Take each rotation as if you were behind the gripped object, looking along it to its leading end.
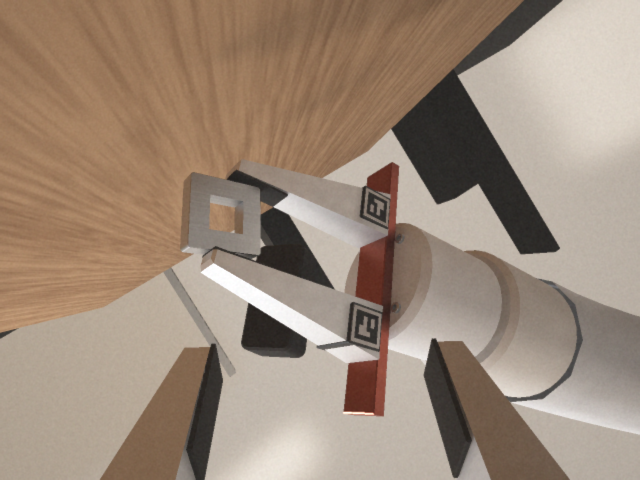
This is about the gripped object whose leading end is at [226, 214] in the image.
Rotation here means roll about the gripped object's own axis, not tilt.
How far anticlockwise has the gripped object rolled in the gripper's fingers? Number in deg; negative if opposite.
-14
